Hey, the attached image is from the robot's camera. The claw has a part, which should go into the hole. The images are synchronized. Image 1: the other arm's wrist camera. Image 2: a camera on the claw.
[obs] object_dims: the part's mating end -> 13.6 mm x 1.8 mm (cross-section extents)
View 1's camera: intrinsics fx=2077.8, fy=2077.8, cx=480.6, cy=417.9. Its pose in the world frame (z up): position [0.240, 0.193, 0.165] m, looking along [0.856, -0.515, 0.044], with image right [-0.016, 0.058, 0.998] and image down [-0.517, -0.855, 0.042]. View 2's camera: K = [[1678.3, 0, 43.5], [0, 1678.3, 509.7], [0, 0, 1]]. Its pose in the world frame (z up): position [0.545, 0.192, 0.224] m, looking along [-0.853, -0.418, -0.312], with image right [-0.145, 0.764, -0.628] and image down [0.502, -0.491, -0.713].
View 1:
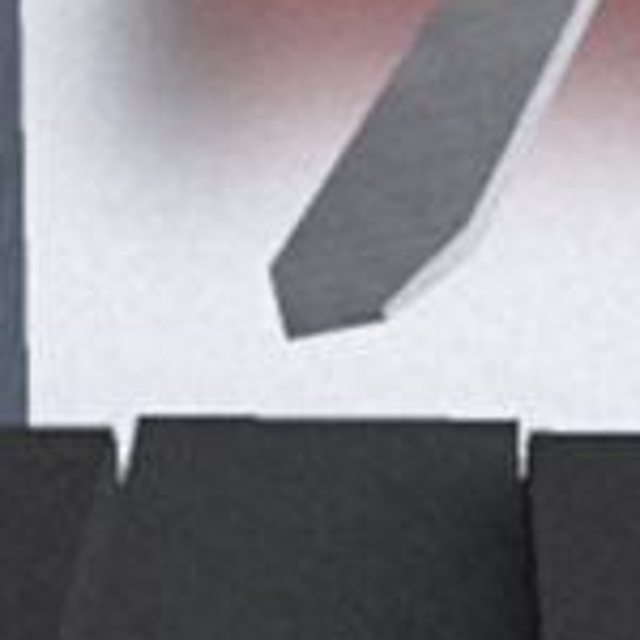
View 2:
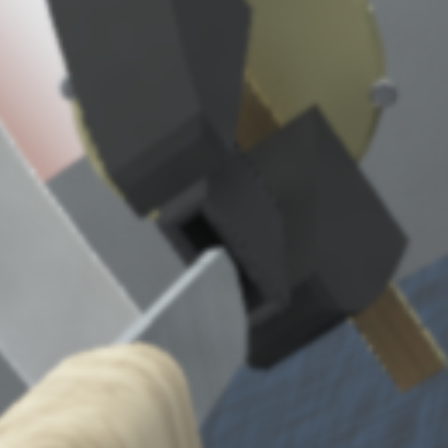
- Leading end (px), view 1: (334, 325)
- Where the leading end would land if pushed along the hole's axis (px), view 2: (236, 260)
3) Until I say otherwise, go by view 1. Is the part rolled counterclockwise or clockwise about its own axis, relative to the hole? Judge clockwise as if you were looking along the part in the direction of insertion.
Clockwise
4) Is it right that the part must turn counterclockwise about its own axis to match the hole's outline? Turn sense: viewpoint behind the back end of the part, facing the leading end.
Yes
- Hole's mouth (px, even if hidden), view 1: (330, 474)
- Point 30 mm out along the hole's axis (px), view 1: (349, 202)
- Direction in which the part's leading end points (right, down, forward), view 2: [0.25, -0.30, 0.92]
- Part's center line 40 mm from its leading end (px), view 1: (485, 55)
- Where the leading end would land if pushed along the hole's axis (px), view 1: (325, 444)
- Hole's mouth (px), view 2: (223, 267)
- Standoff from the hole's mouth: 11.8 mm
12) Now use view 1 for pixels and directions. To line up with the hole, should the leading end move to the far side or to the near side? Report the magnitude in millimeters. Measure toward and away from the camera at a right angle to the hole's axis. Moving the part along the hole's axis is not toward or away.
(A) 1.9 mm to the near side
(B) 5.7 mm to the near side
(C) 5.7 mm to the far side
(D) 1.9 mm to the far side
D
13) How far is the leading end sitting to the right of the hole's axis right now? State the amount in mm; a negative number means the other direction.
-0.4
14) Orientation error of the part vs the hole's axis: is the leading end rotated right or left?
Left
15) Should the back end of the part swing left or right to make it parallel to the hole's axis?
Left
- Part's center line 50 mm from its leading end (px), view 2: (164, 382)
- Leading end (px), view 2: (236, 292)
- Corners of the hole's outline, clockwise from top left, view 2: (177, 229), (201, 213), (268, 304), (244, 319)
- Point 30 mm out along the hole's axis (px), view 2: (223, 355)
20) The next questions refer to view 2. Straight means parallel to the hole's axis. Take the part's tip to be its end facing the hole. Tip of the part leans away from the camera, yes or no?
Yes
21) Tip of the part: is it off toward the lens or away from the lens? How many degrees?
Away from the lens, 11°
